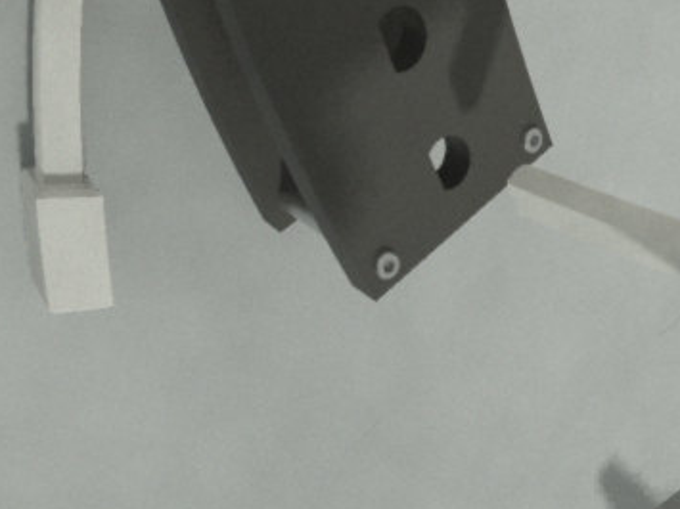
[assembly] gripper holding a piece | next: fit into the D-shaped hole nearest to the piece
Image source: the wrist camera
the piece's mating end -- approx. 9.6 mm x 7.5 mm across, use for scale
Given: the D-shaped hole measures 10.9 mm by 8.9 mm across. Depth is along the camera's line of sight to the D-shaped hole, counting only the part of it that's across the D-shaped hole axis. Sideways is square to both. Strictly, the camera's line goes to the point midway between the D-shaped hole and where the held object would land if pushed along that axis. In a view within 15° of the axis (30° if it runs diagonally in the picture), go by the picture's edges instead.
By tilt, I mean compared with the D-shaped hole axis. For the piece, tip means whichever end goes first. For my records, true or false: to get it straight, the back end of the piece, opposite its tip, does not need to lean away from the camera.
True

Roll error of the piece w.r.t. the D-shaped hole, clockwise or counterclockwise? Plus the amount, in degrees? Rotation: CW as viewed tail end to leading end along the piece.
1.3° counterclockwise

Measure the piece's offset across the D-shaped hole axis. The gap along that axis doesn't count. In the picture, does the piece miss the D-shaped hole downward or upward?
It misses upward in the picture.

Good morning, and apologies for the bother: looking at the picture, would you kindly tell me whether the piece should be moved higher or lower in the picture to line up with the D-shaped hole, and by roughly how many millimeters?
Lower, by 0.7 mm

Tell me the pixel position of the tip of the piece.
[520, 189]

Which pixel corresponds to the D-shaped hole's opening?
[449, 162]

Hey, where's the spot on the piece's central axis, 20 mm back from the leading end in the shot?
[612, 225]

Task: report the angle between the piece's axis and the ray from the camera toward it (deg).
53.6

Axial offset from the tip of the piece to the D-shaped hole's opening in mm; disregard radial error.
18.9 mm

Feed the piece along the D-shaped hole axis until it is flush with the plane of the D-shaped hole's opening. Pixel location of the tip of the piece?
[452, 160]
